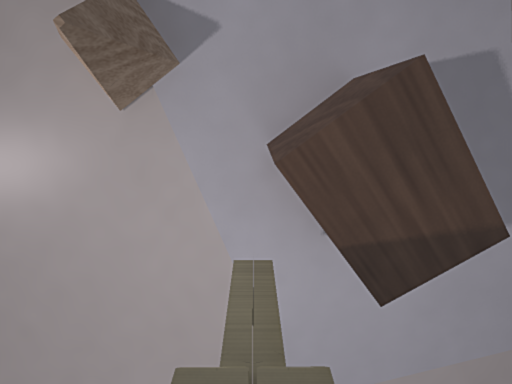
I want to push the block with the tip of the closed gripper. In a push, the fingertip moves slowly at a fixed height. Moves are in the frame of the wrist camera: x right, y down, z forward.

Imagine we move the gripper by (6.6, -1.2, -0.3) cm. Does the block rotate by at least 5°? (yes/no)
yes

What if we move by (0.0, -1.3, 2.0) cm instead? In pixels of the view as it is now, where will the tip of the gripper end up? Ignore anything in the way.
(253, 243)

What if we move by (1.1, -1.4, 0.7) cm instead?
(272, 245)

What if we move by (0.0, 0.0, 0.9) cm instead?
(253, 270)

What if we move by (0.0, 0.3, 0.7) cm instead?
(253, 276)

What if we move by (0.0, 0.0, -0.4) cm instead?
(252, 278)

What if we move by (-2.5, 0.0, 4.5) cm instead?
(219, 253)

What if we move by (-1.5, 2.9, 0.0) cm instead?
(225, 329)
